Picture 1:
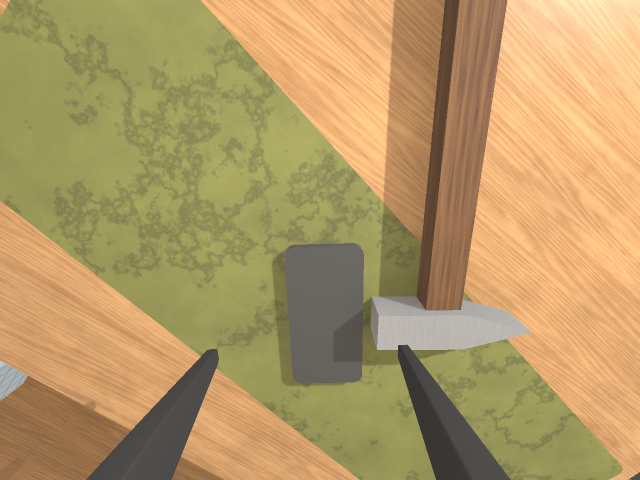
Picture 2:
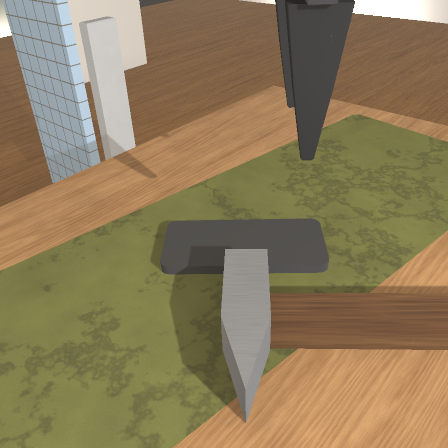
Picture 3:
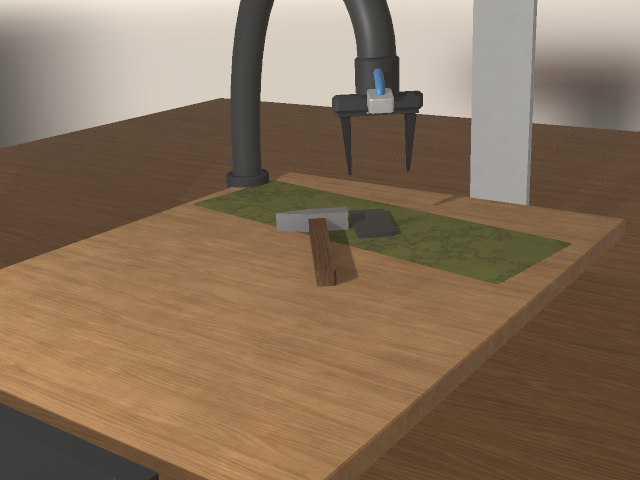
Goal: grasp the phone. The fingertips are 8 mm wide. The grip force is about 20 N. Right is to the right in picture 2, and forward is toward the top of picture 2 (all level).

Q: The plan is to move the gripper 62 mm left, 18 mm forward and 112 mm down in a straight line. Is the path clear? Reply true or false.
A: false
